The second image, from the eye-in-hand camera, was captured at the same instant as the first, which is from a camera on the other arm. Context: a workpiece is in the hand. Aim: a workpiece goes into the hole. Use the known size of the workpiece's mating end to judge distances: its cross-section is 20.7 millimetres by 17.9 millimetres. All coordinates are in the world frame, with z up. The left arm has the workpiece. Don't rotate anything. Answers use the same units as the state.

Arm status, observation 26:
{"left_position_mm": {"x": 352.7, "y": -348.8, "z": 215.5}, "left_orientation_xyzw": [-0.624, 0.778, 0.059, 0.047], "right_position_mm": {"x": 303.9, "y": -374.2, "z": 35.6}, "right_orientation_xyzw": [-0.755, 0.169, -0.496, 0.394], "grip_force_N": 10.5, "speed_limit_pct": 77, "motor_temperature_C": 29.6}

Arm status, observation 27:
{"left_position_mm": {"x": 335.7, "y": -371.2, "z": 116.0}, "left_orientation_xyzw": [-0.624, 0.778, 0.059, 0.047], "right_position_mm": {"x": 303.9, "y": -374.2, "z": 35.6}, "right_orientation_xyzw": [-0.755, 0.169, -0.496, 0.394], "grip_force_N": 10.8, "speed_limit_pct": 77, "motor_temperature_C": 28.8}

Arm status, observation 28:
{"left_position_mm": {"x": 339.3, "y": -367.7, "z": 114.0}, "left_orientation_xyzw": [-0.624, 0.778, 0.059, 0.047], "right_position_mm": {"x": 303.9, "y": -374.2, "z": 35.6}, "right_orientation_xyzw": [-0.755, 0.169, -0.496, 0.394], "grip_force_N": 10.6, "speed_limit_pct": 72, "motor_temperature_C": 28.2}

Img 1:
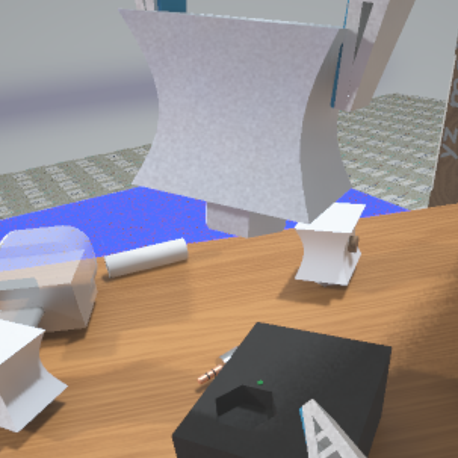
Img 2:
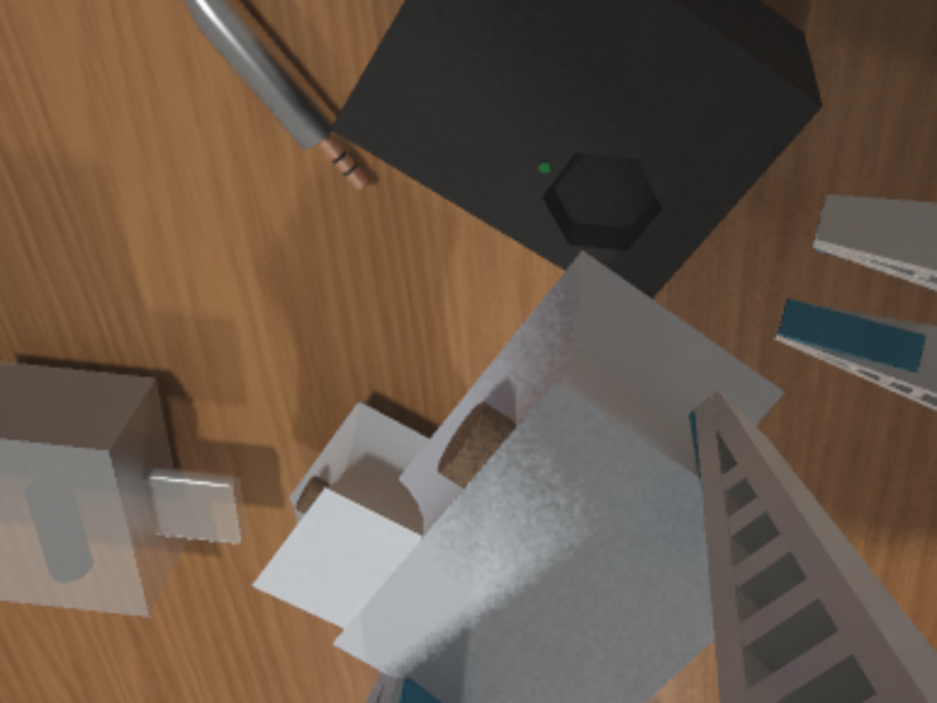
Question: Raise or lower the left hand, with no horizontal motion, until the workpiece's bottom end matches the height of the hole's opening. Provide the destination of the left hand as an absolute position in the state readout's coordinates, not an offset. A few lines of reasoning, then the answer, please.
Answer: Now at {"x": 339.3, "y": -367.7, "z": 114.0}
Move by {"x": 0.0, "y": 0.0, "z": -61.0}
x: 339.3 + 0.0 = 339.3
y: -367.7 + 0.0 = -367.7
z: 114.0 - 61.0 = 53.0
Answer: {"x": 339.3, "y": -367.7, "z": 53.0}
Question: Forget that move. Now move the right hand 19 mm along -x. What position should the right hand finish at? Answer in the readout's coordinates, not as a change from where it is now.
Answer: {"x": 284.9, "y": -374.2, "z": 35.6}
